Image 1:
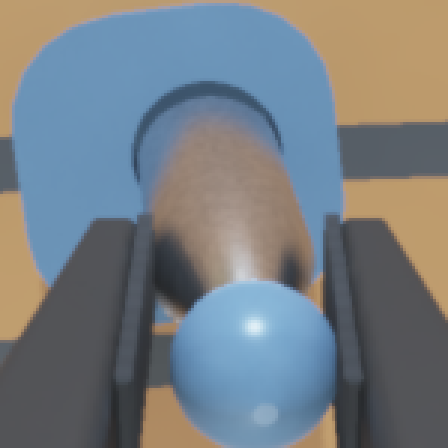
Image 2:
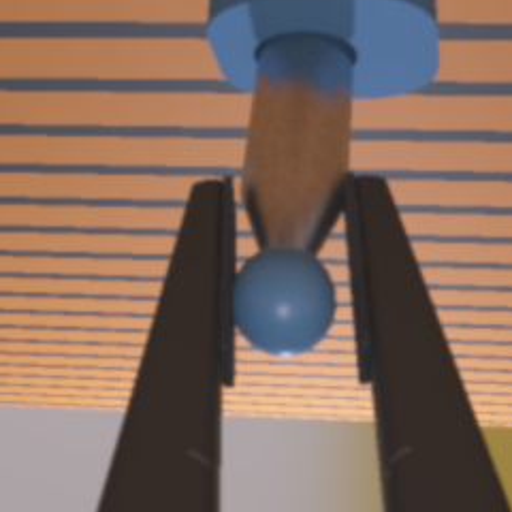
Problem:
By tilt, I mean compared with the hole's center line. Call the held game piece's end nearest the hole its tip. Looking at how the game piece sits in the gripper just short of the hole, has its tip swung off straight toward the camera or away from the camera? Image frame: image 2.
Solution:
Its tip has swung 17° away from the camera.
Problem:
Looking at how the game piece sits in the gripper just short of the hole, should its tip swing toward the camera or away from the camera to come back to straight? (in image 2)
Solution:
Its tip should swing 17° toward the camera.
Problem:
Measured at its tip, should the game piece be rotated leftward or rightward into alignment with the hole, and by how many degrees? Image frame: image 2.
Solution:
Leftward, 3°
